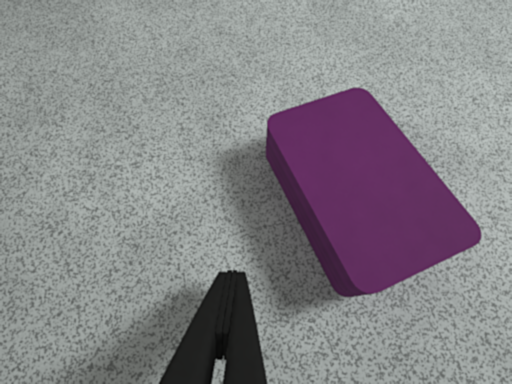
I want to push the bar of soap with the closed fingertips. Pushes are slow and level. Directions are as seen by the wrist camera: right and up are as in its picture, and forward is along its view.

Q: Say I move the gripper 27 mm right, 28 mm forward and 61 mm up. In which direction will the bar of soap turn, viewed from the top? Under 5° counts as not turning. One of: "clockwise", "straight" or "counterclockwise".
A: clockwise

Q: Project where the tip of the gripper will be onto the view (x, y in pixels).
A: (287, 148)

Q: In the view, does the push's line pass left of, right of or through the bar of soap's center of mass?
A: Left of it

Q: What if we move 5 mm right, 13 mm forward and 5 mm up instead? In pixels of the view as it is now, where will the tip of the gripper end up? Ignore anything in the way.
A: (246, 261)

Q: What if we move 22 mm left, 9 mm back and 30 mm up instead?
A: (174, 209)
